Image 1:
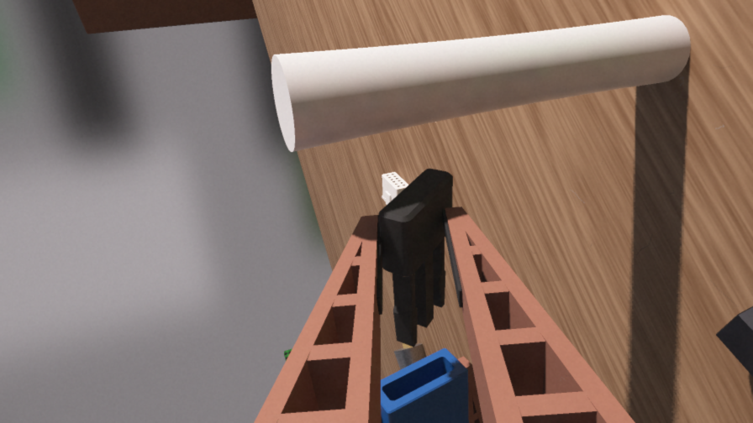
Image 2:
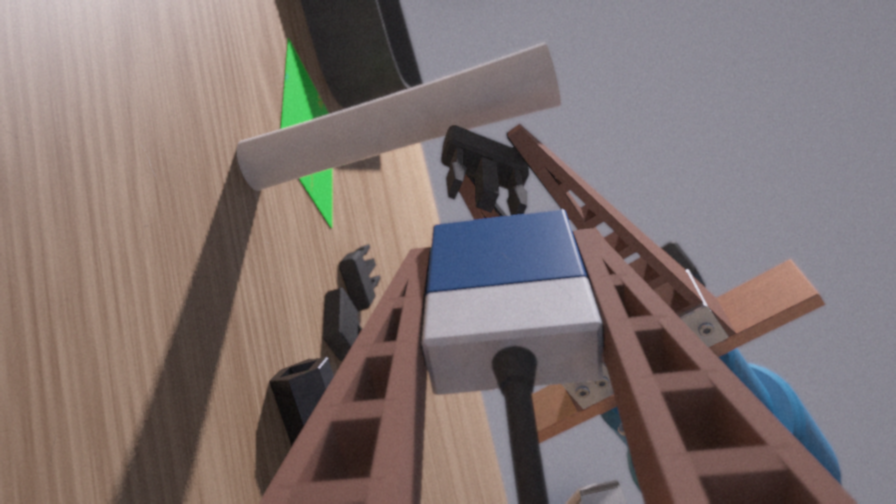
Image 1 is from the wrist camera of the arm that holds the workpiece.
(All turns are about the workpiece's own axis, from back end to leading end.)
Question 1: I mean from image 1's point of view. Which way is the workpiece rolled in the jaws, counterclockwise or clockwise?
Clockwise
